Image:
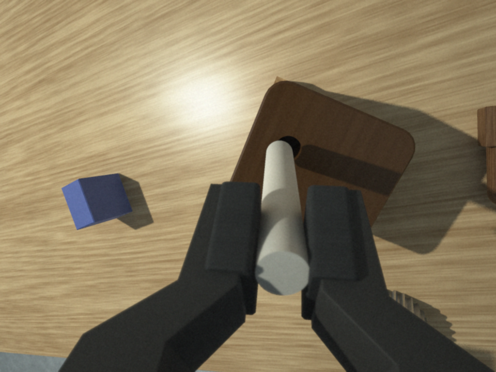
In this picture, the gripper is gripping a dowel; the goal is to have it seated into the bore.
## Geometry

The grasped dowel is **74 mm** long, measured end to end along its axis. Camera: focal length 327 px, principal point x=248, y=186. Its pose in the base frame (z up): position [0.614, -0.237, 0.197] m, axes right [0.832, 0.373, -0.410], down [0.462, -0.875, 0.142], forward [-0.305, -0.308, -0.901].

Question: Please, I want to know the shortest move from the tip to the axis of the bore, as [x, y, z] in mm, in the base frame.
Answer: [2.8, 1.5, -1.0]
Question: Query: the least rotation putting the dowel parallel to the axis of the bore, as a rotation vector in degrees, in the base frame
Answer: [-5, -5, 2]
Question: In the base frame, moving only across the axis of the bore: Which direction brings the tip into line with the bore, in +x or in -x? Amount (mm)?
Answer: +x, 2.8 mm
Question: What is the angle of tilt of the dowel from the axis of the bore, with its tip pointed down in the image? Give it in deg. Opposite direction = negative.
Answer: -7
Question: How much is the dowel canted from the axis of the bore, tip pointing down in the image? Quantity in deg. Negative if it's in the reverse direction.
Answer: -7
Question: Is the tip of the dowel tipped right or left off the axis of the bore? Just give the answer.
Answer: left
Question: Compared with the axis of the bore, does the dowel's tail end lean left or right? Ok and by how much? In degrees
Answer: right, 2 degrees
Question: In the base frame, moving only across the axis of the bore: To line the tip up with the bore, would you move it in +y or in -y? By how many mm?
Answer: +y, 1.5 mm
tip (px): x=279, y=153
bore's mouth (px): x=287, y=149
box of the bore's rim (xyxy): [274, 135, 301, 162]
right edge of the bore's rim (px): x=301, y=149
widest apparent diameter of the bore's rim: 27 px
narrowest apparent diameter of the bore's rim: 26 px
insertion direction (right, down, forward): [0.12, -0.28, 0.95]
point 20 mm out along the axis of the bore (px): x=287, y=159
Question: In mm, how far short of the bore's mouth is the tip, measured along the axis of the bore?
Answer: Can't tell exactly from nearly end-on: roughly 0 to 11 mm. A side view would settle it.
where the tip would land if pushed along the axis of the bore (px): x=279, y=149
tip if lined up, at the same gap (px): x=287, y=152
